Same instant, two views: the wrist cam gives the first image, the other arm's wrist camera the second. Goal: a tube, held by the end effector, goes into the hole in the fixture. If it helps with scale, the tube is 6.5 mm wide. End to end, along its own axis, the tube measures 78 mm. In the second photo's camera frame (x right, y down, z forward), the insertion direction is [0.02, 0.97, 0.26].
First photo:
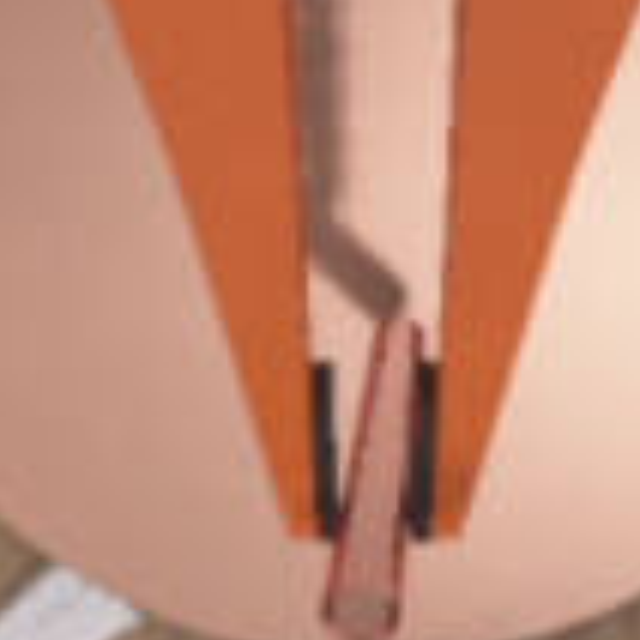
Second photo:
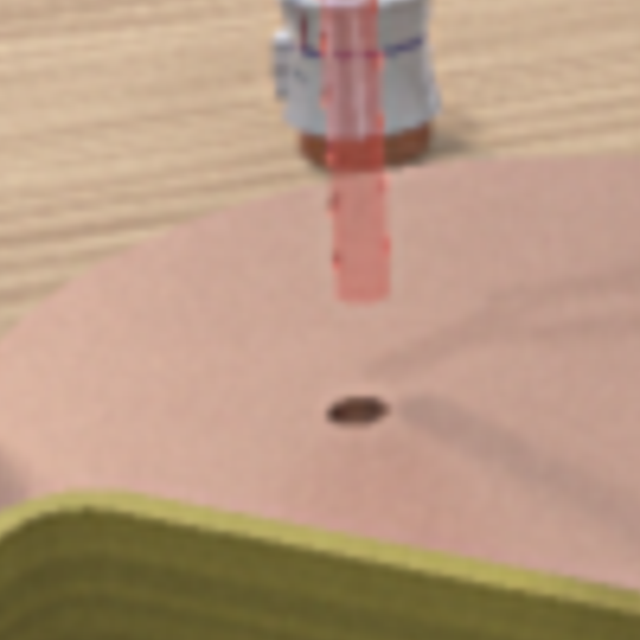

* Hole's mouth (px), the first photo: [466, 323]
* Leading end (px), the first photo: [399, 340]
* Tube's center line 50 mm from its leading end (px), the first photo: [377, 491]
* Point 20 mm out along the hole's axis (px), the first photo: [473, 372]
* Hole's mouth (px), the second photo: [357, 411]
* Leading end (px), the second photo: [363, 294]
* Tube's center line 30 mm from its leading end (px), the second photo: [350, 44]
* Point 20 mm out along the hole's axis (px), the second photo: [347, 248]
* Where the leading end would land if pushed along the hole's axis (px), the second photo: [368, 376]
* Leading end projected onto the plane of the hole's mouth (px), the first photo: [398, 316]
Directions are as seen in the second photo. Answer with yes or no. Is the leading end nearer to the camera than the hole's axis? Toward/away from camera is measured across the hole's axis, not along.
No
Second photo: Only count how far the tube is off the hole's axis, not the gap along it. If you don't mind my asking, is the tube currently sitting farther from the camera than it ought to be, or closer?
farther
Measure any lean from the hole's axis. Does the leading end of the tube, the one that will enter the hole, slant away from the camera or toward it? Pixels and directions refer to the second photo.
toward
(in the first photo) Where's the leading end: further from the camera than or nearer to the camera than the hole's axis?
Nearer
